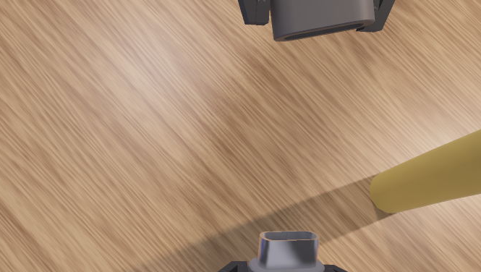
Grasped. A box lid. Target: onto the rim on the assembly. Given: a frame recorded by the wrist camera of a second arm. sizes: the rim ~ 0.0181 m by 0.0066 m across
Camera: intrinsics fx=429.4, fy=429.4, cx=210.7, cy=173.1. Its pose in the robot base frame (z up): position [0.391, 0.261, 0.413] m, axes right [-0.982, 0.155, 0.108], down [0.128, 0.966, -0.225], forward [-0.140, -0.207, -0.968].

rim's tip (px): x=289, y=235
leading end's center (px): x=322, y=31
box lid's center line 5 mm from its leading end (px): x=320, y=10
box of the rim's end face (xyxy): [259, 230, 319, 240]
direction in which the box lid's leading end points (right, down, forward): [0.15, 0.98, 0.14]
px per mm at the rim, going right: 3.4
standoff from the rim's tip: 57.2 mm
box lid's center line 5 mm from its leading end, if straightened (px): x=325, y=10
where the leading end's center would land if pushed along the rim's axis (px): x=298, y=244
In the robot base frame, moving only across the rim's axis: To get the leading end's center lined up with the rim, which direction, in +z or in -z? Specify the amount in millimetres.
-z, 5.4 mm
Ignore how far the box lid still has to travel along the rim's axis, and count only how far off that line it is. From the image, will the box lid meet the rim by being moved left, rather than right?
Yes
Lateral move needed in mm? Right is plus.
-2.6 mm
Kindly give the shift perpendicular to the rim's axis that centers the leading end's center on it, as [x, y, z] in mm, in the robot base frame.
[0.2, -3.1, -5.4]
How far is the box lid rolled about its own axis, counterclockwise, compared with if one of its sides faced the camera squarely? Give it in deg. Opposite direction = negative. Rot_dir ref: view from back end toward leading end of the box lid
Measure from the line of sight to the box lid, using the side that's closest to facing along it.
4
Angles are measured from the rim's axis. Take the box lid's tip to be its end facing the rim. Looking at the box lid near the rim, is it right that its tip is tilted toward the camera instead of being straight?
Yes
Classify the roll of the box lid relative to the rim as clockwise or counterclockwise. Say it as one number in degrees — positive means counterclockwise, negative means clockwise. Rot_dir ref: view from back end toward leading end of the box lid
-21
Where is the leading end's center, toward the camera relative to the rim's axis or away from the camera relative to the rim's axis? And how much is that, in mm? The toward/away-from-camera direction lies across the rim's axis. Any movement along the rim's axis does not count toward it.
toward, 5.7 mm
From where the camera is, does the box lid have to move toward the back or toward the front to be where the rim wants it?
back
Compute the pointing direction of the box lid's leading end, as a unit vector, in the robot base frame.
[-0.04, 0.94, -0.34]
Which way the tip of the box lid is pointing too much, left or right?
It points too much to the right.
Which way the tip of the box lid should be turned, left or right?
It should be turned to the left.
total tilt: 14°
